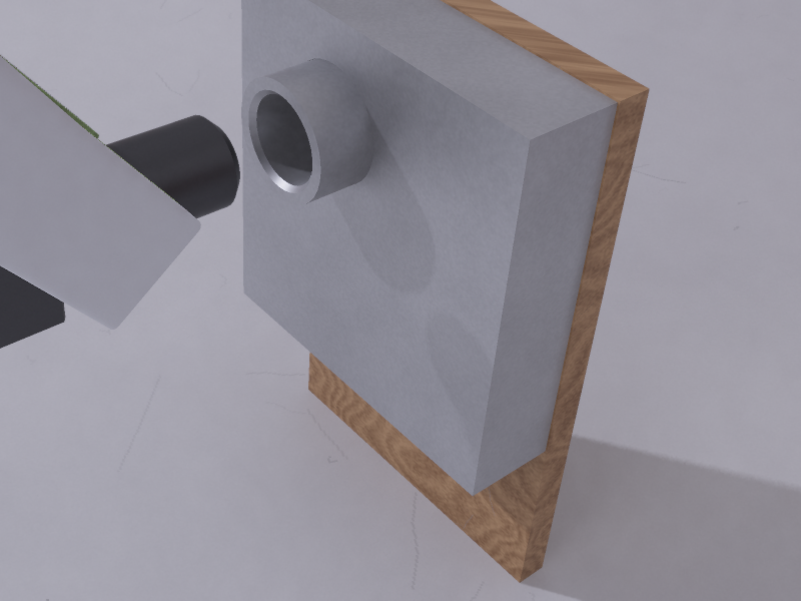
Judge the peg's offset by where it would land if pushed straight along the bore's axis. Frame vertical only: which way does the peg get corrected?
Toward the bottom

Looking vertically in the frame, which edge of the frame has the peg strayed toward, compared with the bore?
The top edge
